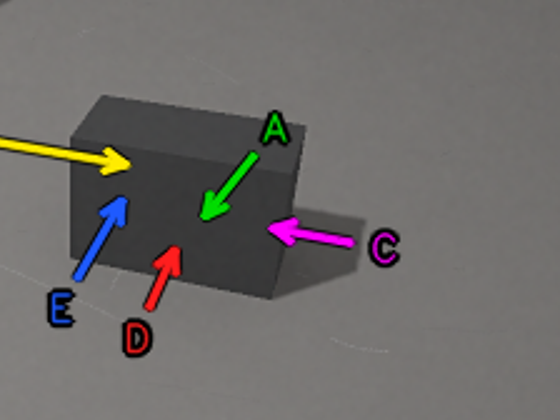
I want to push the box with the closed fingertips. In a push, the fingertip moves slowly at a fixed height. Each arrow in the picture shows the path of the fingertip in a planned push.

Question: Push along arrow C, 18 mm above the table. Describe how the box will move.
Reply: It slides along with almost no turn.
